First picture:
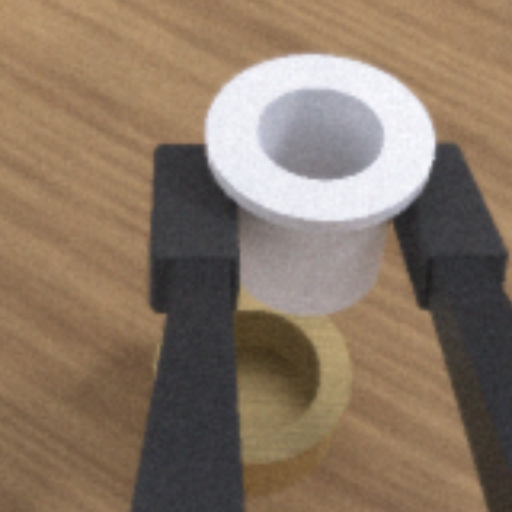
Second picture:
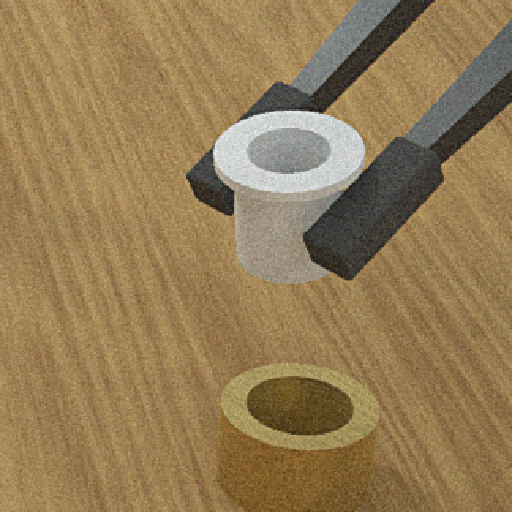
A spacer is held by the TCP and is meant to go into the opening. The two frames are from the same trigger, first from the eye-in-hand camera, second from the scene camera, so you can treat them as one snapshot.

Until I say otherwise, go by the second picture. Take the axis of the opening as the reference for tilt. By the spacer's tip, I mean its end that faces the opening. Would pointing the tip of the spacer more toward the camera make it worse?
No
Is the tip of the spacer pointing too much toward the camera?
No
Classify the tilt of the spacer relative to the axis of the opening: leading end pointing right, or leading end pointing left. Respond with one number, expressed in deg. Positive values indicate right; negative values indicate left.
4.3
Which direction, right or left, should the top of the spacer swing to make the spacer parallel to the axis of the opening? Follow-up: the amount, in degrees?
4.3° right
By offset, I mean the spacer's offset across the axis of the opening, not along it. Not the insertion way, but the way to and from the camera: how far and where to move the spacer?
1.0 mm closer to the camera
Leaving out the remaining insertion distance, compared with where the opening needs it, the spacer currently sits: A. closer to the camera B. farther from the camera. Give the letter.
B
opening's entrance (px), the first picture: (253, 370)
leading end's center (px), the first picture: (306, 253)
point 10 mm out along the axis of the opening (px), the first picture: (259, 341)
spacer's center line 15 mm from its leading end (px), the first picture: (316, 171)
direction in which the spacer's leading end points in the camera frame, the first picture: [0.00, 0.72, 0.69]
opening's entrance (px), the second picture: (299, 405)
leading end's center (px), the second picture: (289, 251)
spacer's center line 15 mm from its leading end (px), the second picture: (289, 181)
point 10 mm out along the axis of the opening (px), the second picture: (304, 359)
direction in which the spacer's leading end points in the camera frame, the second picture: [0.12, 0.80, 0.59]
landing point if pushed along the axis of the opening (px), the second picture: (276, 399)
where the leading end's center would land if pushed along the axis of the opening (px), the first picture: (279, 358)
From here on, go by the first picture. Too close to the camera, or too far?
Too far.
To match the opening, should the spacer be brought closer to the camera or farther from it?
Closer
